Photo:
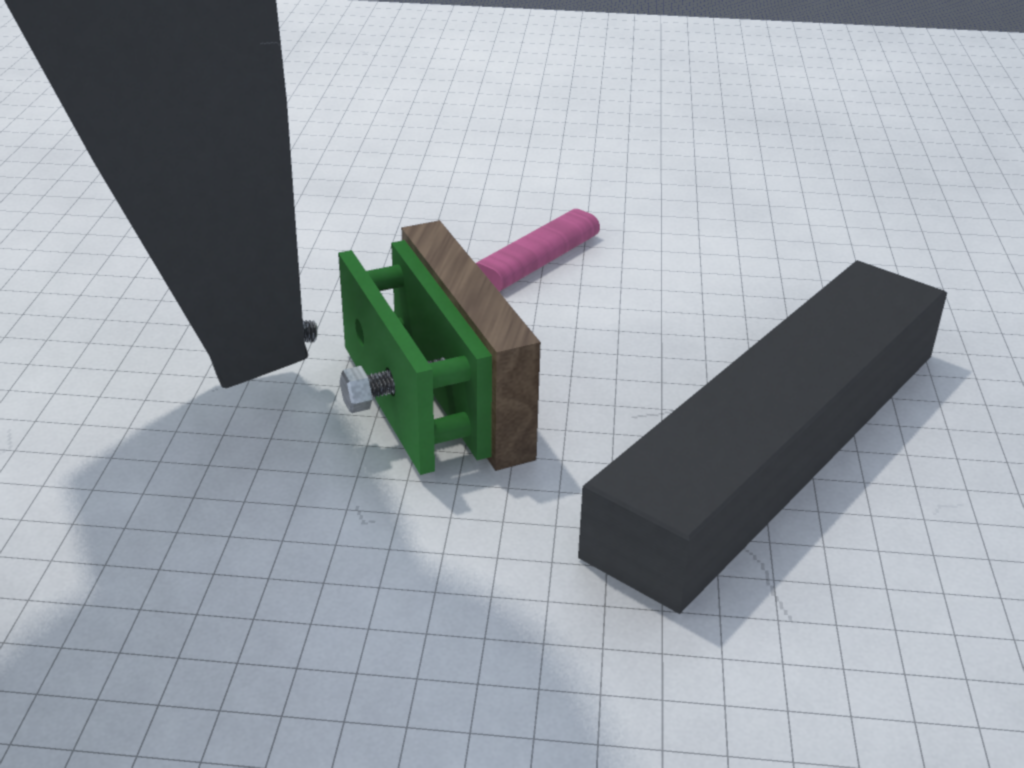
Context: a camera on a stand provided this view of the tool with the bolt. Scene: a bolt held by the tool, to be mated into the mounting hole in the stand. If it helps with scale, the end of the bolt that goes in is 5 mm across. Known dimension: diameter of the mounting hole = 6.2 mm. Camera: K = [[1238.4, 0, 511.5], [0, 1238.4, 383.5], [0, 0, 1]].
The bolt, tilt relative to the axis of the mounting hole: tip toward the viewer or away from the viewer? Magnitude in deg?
Away, 9 degrees
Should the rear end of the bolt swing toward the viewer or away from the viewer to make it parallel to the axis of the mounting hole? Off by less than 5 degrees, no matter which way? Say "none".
Away
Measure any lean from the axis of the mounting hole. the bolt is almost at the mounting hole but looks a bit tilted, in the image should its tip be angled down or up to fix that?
its tip should be angled up.
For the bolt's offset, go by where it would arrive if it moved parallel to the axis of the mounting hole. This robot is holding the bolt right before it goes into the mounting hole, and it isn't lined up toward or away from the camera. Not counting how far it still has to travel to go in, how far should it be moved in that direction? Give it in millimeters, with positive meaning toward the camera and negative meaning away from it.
+3.5 mm
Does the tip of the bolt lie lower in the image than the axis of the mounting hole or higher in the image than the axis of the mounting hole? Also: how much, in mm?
Higher, 2.2 mm
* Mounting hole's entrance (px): [359, 332]
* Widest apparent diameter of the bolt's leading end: 22 px
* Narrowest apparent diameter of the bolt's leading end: 8 px
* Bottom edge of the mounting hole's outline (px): [362, 346]
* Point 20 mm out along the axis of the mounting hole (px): [268, 351]
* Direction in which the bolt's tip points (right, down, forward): [0.88, 0.01, 0.48]
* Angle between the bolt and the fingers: 65 degrees
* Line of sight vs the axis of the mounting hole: 77 degrees
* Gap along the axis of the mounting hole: 8.9 mm
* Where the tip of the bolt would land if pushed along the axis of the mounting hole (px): [353, 323]
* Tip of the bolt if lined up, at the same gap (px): [319, 340]
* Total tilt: 16 degrees
